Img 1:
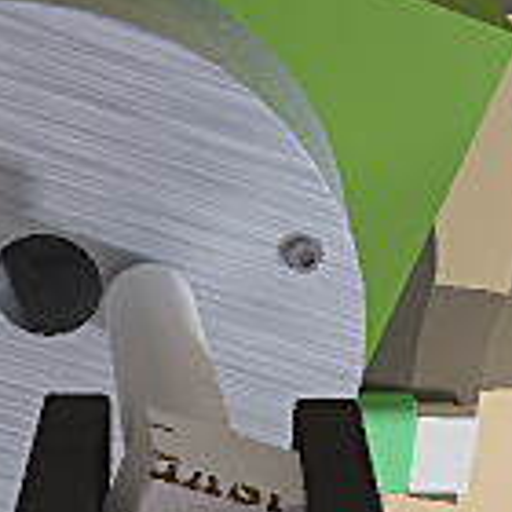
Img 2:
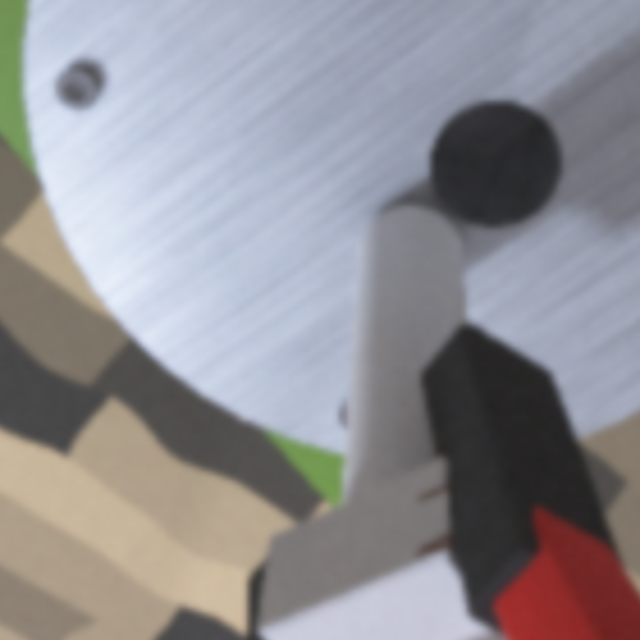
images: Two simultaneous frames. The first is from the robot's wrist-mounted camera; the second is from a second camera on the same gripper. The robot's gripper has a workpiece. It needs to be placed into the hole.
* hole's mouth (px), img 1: (45, 286)
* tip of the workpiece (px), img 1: (148, 305)
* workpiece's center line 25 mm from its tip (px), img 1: (163, 373)
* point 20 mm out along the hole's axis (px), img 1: (31, 345)
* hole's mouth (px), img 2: (496, 164)
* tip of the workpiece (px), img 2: (409, 252)
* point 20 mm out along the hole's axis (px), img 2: (512, 219)
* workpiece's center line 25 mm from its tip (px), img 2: (410, 359)
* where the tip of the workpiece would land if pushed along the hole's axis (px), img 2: (409, 249)
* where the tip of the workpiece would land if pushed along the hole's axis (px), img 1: (148, 302)

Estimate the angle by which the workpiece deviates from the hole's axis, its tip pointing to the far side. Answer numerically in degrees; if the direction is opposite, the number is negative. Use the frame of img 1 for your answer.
+5

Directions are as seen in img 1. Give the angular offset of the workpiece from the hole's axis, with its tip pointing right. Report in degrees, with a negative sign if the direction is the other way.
-7
